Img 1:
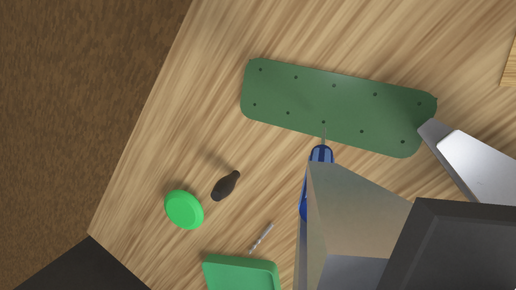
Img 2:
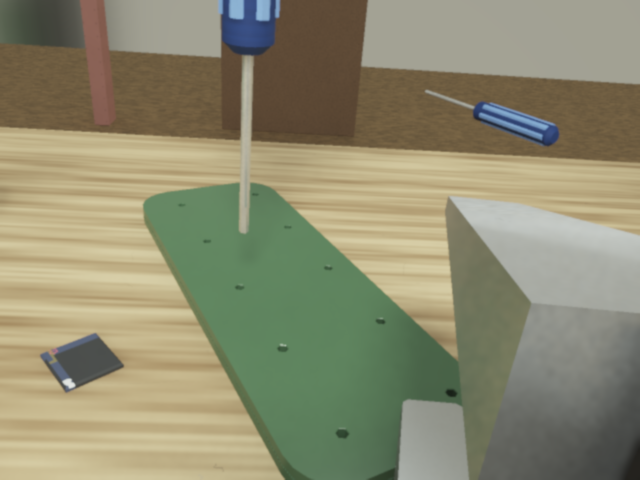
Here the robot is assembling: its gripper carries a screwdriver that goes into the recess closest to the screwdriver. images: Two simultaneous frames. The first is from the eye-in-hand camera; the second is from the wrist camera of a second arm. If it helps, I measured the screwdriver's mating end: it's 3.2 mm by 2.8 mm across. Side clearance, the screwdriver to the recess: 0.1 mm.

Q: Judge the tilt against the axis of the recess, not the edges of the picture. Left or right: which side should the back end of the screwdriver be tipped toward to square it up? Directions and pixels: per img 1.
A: Left
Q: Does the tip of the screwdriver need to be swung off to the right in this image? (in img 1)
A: Yes.
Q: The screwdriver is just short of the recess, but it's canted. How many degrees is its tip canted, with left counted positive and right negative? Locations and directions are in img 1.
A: +3°
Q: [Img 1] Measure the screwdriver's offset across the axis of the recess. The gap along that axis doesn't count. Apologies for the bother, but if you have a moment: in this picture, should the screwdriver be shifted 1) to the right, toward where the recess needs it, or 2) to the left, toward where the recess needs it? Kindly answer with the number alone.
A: 2
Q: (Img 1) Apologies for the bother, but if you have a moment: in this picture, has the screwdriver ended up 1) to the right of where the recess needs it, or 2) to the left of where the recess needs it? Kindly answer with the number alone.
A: 1
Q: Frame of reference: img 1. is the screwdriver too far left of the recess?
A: no
